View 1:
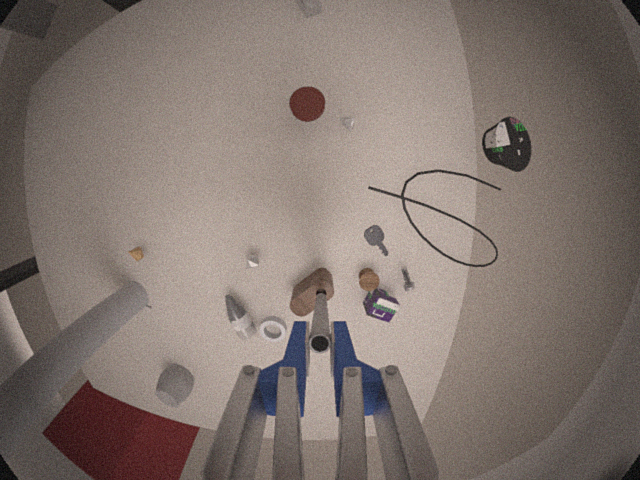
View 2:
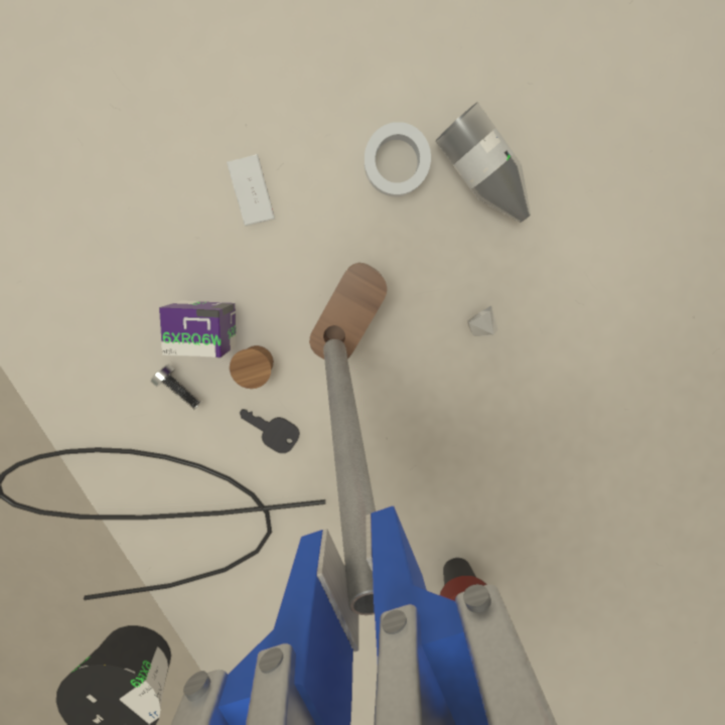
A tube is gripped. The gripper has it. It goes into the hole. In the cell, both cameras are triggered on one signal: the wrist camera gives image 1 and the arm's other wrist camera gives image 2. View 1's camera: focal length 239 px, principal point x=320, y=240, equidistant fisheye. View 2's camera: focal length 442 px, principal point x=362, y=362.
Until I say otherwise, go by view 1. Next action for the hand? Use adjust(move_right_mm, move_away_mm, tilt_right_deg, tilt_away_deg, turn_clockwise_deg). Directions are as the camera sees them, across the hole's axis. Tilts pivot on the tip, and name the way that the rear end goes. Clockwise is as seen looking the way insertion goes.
adjust(-0.1, 3.1, 0, 19, 0)

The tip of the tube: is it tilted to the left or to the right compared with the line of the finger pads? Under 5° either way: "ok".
ok
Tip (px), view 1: x=321, y=298
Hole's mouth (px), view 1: x=321, y=293
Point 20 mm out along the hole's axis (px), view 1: x=321, y=302
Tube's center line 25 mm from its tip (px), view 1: x=321, y=303
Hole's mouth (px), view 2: x=334, y=336
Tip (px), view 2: x=334, y=349
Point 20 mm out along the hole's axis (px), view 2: x=331, y=344
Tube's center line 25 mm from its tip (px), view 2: x=338, y=376
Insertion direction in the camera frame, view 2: [0.00, -0.25, 0.97]
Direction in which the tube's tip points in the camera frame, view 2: [-0.12, -0.52, 0.84]
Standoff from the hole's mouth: 17.3 mm
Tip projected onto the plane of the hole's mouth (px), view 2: x=336, y=341
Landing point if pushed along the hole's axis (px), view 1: x=321, y=290
